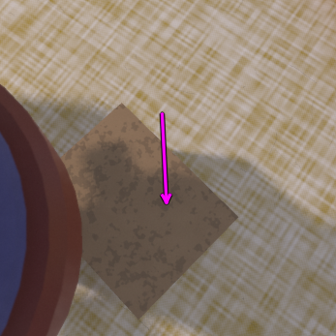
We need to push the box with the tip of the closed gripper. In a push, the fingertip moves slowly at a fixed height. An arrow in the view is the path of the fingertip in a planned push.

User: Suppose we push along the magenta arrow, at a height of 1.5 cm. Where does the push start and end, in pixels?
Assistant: From (162, 113) to (166, 202)

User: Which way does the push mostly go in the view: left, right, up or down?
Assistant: down

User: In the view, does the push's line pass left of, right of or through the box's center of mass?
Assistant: Right of it

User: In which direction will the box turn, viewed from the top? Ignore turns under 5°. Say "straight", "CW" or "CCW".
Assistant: CW
